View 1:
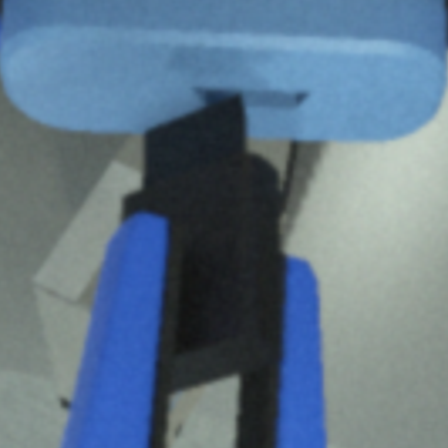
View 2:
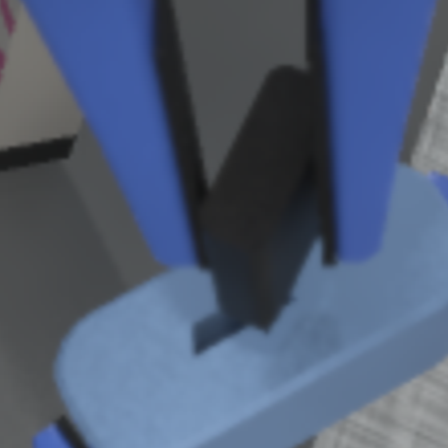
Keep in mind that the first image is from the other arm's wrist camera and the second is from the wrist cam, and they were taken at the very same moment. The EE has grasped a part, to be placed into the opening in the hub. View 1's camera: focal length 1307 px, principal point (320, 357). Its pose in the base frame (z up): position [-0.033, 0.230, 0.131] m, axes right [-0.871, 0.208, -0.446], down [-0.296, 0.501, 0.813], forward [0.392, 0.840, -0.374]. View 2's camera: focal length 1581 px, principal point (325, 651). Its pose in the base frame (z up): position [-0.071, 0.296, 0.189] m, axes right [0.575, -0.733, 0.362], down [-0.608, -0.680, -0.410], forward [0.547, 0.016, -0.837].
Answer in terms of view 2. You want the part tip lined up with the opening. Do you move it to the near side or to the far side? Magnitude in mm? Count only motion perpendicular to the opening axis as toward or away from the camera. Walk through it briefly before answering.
View 2: tip at (279, 279), opening at (238, 315)
View 1: tip at (200, 118), opening at (251, 98)
Let g be the gap along the axis, d the offset away from view 2's camera, and s the offset to the right in view 2
s ≈ 4.9 mm
In view 2 it looks 2.6 mm out along the axis: 0.43 g + 0.9 d - 0.03 s = 2.6
In view 1 it looks 2.2 mm out along the axis: 0.84 g + 0.5 d - 0.2 s = 2.2
Solving: g = 2.8 mm, d = 1.7 mm
Answer: 1.7 mm to the near side
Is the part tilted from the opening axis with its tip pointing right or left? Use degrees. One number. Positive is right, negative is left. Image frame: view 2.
-1
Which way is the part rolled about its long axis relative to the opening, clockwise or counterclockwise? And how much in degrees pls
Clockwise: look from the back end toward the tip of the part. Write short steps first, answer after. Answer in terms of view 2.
Across its tip, its midline runs from (266, 274) to (292, 285)
Matched to the opening, that would run from (272, 268) to (286, 291)
So it's rolled about 35° counterclockwise
Answer: 35 degrees counterclockwise
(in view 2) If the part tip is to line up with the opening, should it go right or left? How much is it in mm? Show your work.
Tip at (279, 279), opening at (238, 315)
Gap along the axis ≈ 2.7 mm
Pushed straight in, it lands at (281, 291)
Its miss has a component of 46.4 px right
Scale that way ≈ 9.55 px/mm
Offset = 46.4 / 9.55 = 4.9 mm
Answer: 4.9 mm left
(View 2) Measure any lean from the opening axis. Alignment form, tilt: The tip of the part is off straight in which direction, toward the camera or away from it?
The tip is off straight by 6° away from the camera.
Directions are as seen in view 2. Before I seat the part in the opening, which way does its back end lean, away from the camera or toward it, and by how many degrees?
Toward the camera, by 6 degrees.
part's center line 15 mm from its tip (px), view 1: (199, 241)
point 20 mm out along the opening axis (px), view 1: (248, 271)
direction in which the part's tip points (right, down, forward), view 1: [-0.03, -0.89, 0.45]
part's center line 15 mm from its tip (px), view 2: (274, 222)
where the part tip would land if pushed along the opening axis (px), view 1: (201, 96)
